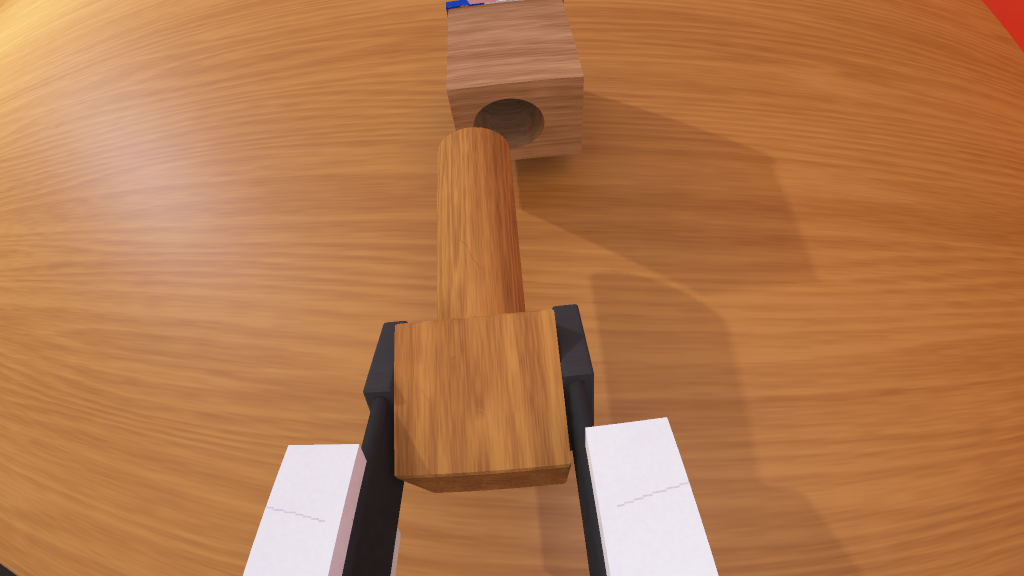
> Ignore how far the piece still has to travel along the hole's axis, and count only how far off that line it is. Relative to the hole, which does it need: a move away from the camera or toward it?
away
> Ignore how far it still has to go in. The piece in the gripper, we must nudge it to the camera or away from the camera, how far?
Away from the camera, 3.9 mm.
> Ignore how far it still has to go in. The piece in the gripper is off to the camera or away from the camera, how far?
To the camera, 3.9 mm.
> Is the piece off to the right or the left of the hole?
It's off to the left.
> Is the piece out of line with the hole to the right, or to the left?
left
